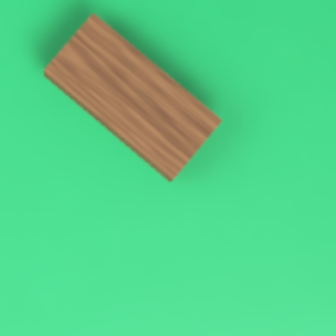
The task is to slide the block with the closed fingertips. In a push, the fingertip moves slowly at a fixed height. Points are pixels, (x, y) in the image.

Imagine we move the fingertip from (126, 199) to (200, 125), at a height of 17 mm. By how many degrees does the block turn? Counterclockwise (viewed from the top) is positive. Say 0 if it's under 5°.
35
